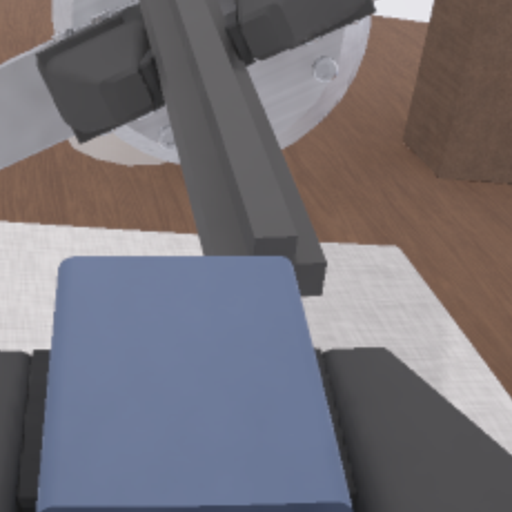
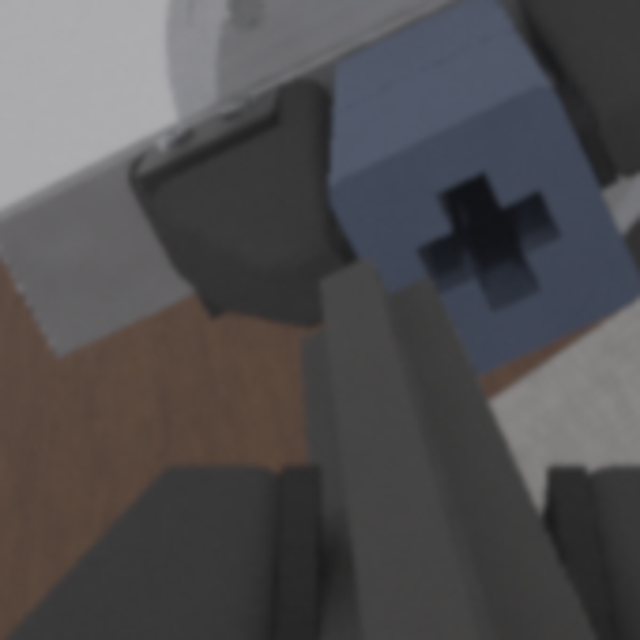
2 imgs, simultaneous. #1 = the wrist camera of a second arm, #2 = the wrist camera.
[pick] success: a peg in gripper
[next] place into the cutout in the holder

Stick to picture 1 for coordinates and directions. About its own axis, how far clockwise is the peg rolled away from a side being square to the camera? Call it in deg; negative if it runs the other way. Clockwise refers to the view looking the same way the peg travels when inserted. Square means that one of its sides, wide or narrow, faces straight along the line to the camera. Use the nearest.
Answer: -19.5
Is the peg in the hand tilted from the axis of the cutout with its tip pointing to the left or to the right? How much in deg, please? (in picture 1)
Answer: 4.0° right
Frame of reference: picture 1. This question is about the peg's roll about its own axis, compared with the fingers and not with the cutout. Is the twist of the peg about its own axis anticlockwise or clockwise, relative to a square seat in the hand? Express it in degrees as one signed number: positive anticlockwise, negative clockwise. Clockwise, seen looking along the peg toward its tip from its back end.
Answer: +26.9
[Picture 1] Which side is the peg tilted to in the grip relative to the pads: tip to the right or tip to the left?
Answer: Right
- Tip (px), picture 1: (271, 282)
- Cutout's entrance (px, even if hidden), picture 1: (173, 350)
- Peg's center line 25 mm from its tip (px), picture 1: (228, 152)
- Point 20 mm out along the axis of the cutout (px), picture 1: (165, 234)
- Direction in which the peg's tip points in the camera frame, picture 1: [0.08, 0.54, -0.84]
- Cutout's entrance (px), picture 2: (488, 242)
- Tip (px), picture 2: (377, 331)
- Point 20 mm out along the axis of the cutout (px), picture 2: (509, 319)
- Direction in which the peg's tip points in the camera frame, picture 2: [0.00, -0.16, 0.99]
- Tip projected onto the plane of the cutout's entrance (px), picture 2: (375, 291)
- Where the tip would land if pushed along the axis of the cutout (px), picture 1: (284, 345)
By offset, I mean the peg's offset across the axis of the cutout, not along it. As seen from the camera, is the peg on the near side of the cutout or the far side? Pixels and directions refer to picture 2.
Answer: far
